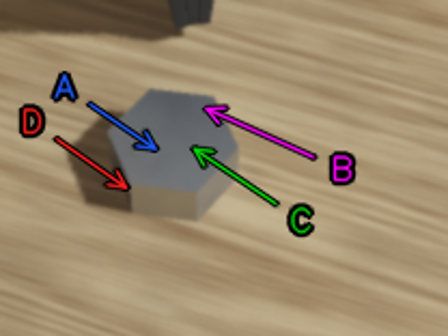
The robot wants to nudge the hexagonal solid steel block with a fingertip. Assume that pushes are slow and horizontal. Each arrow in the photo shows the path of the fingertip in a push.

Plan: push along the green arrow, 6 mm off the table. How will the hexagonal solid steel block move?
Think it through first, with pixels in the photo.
The push goes from (276, 203) to (194, 149).
In the photo, it goes mostly left.
The center of mass is at (173, 154). Projected to the push's height, it's at (173, 160).
The push's line passes above the center of mass.
Pushing left, above the center of mass, turns it counterclockwise.
Answer: It slides, and turns counterclockwise by about 40° (seen from above).
